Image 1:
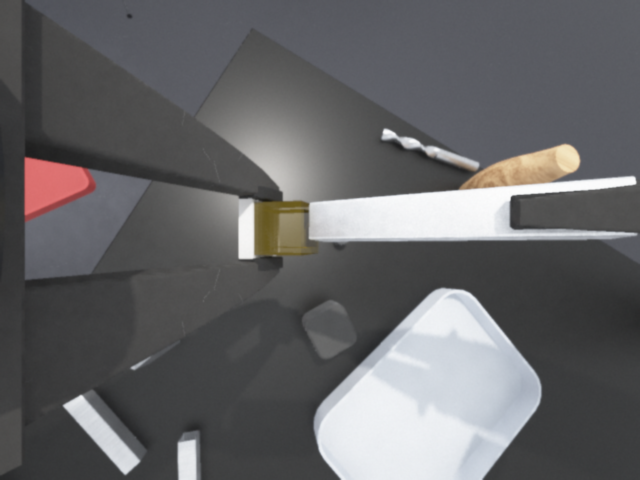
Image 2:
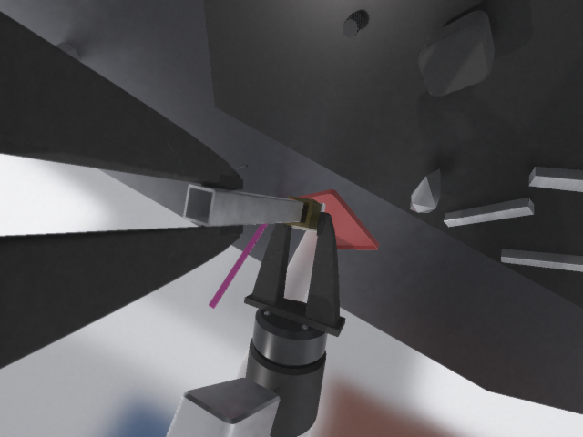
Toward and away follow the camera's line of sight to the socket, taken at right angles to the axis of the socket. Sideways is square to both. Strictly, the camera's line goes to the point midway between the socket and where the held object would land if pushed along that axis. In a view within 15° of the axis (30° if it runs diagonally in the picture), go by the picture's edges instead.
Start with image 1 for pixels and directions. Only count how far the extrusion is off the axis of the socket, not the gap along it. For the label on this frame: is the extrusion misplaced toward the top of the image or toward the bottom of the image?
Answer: Top
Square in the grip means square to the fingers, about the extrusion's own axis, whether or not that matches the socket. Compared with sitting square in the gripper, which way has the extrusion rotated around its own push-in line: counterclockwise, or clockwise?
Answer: It has rotated clockwise, by 12 degrees.
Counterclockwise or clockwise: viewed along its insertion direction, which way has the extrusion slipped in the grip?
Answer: It has slipped clockwise in the grip.
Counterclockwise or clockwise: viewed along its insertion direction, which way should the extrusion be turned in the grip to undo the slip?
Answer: It should be turned counterclockwise in the grip.
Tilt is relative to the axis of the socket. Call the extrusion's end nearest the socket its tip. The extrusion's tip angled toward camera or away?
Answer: away
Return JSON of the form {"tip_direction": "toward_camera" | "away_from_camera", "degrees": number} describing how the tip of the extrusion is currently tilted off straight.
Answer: {"tip_direction": "away_from_camera", "degrees": 8}
